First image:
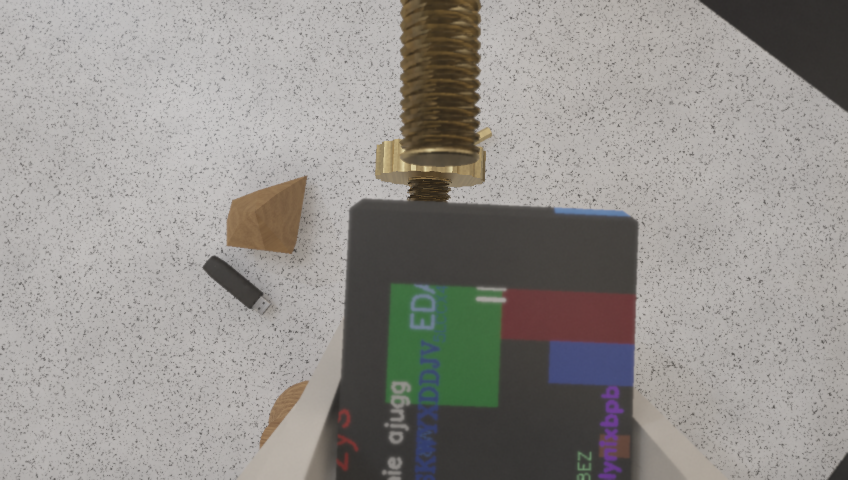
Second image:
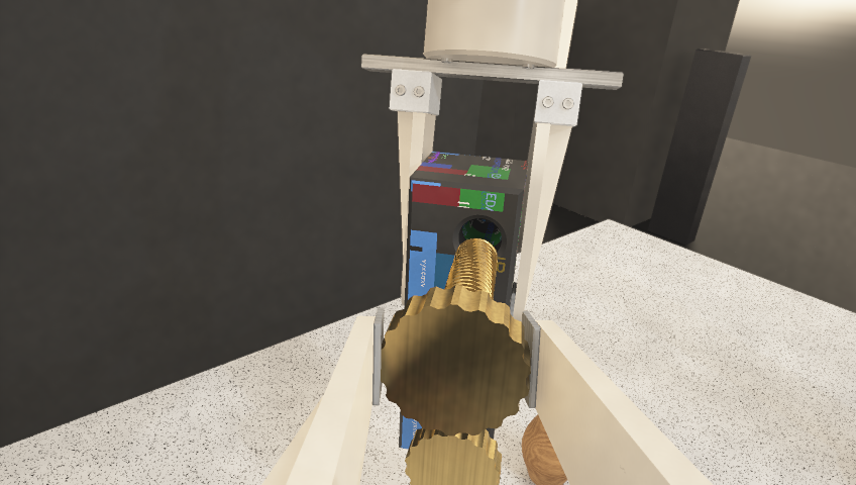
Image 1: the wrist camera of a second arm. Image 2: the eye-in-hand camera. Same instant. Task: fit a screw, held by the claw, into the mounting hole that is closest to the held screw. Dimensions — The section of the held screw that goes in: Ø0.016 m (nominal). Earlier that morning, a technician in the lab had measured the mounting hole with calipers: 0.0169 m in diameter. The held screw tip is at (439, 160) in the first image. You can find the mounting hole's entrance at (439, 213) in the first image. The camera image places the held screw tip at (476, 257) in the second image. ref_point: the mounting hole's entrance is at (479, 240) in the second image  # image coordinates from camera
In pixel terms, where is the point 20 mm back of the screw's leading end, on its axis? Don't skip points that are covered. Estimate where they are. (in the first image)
(440, 58)
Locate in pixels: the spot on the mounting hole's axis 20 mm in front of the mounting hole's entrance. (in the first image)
(444, 108)
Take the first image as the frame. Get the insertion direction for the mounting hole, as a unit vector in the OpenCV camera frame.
[-0.05, 1.00, -0.04]
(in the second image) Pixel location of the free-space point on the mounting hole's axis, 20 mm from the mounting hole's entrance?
(472, 261)
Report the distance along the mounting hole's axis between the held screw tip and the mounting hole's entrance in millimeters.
10 mm
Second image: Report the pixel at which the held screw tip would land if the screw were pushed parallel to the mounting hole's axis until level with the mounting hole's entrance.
(479, 246)
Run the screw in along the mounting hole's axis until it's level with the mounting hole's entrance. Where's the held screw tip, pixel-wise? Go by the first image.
(437, 214)
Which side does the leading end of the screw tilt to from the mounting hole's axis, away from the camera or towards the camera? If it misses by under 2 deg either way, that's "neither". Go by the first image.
neither
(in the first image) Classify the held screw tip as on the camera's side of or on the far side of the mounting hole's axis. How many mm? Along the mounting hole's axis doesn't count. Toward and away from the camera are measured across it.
2 mm to the far side
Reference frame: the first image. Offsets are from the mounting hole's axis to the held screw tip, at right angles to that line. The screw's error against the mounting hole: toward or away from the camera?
Away
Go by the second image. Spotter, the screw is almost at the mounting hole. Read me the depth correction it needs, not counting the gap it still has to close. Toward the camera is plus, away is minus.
+2 mm
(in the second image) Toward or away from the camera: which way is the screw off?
Away from the camera
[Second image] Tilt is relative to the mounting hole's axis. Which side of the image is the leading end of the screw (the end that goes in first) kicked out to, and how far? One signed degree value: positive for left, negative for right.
2°
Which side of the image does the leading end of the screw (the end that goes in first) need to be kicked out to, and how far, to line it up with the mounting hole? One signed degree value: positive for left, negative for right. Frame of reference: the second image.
-2°
